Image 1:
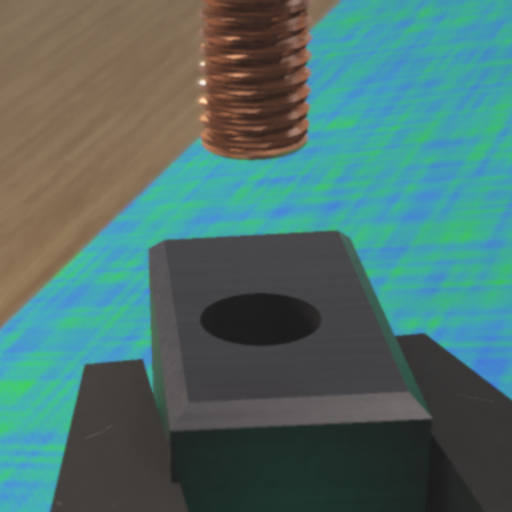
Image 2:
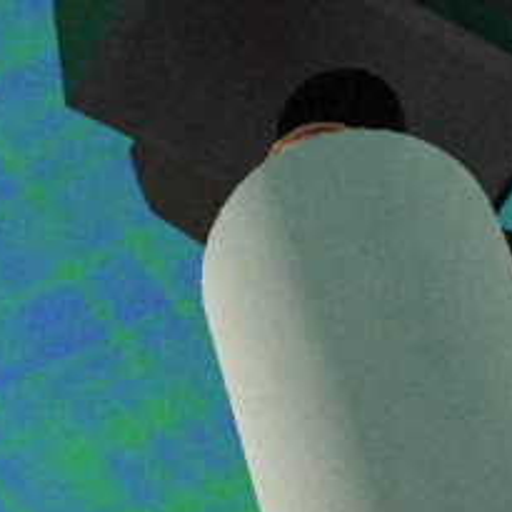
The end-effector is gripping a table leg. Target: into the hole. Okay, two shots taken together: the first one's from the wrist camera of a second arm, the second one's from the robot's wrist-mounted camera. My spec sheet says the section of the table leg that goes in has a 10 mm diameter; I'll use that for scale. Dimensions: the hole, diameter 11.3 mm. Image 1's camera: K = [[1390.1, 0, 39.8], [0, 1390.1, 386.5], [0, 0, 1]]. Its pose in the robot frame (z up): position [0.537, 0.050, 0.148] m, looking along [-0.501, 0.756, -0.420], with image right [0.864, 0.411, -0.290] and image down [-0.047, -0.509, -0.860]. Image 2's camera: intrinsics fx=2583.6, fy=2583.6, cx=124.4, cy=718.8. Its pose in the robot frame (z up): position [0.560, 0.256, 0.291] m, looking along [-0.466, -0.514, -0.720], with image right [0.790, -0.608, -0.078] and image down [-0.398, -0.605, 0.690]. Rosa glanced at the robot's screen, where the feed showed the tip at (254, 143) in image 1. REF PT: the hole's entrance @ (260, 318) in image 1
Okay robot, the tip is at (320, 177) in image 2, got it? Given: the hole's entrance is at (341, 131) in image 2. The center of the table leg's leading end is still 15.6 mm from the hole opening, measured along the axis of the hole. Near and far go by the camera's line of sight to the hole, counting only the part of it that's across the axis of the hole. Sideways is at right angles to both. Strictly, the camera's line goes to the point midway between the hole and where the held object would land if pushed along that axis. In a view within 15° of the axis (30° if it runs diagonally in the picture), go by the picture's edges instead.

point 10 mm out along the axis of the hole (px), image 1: (261, 218)
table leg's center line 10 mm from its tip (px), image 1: (255, 34)
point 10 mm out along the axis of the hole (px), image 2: (357, 174)
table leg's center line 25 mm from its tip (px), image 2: (362, 304)
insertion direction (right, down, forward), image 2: [-0.06, -0.55, 0.83]
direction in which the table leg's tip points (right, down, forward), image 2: [-0.06, -0.55, 0.83]
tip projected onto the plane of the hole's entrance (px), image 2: (297, 109)
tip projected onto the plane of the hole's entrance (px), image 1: (253, 298)
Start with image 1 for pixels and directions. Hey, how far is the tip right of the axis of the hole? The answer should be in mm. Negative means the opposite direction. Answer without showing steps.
-1
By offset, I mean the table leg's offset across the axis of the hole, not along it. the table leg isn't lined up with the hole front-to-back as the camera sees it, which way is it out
back, away from the camera
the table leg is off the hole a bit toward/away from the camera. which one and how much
away, 4 mm
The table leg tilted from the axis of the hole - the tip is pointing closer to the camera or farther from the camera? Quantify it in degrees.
0 degrees
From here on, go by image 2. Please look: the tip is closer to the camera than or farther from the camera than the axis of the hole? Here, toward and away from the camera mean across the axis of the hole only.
closer
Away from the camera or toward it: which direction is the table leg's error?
Toward the camera.
